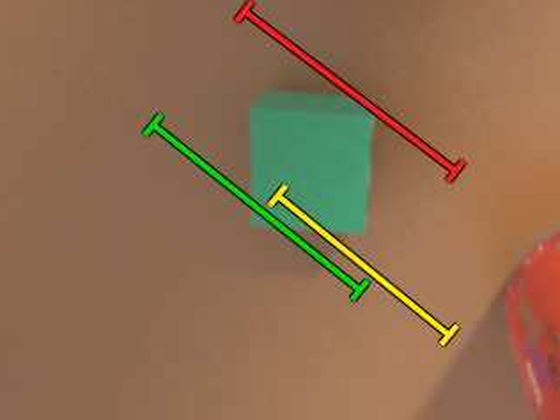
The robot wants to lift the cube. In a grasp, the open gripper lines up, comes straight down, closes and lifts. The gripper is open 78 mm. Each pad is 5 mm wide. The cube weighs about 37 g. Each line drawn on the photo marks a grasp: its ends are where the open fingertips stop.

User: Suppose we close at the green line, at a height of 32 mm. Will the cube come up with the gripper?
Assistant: No.
